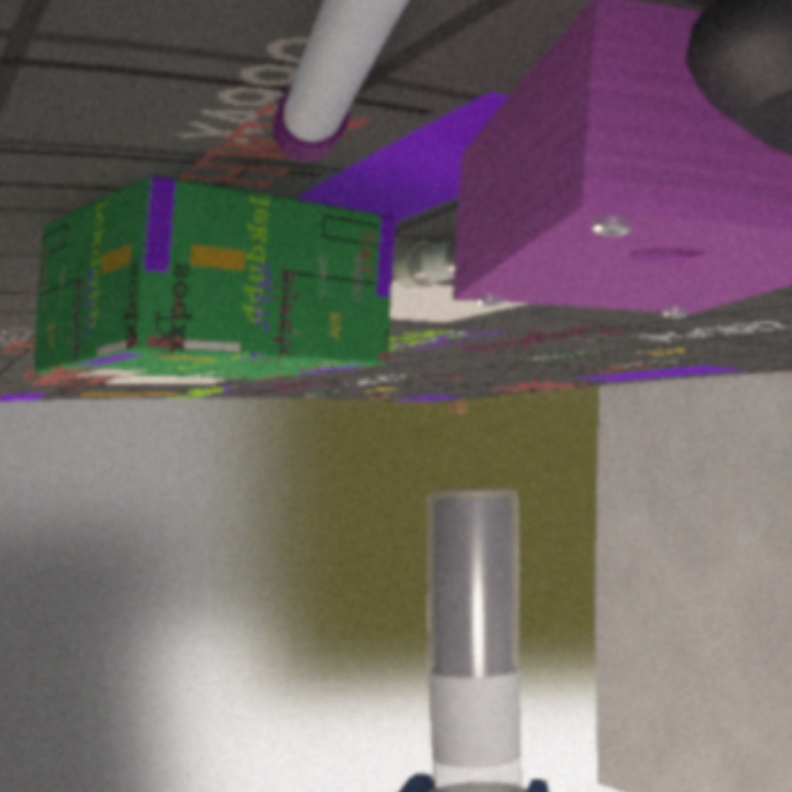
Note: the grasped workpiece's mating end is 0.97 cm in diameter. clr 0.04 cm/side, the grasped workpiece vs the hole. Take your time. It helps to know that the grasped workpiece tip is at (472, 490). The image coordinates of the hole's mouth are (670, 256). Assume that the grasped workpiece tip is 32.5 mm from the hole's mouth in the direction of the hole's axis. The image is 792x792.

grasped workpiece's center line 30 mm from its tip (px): (477, 773)
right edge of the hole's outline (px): (707, 257)
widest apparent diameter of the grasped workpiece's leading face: 83 px
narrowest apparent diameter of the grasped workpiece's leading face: 2 px
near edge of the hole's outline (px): (673, 249)
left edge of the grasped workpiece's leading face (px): (431, 490)
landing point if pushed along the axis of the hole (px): (485, 180)

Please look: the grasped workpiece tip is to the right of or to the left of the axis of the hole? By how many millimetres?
left, 22.6 mm

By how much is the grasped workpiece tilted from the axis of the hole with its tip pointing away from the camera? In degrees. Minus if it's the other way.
0

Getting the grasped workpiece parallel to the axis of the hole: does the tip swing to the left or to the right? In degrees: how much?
0°

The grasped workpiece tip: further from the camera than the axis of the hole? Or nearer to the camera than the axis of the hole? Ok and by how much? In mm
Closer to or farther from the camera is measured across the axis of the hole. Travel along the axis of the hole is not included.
nearer, 40.8 mm

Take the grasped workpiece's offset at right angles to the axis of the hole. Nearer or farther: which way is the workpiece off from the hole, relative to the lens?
Nearer
